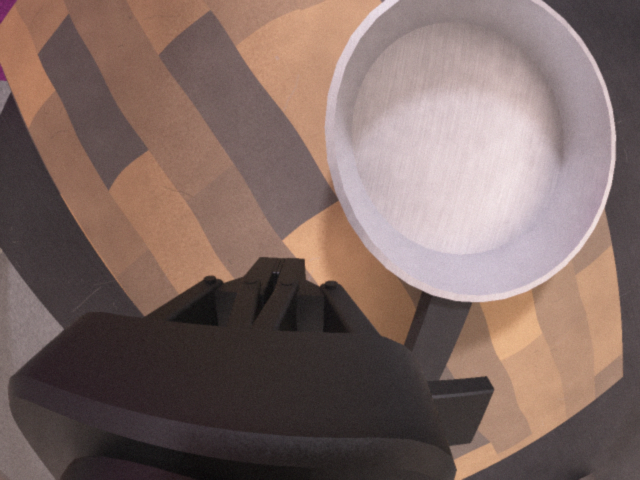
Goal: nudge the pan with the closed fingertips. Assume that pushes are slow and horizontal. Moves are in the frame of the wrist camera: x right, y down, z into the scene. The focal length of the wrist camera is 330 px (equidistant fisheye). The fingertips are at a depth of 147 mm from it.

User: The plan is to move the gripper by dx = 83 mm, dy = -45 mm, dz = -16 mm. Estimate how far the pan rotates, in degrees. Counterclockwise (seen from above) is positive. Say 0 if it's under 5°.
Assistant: 0

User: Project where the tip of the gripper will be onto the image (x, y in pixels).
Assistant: [472, 175]
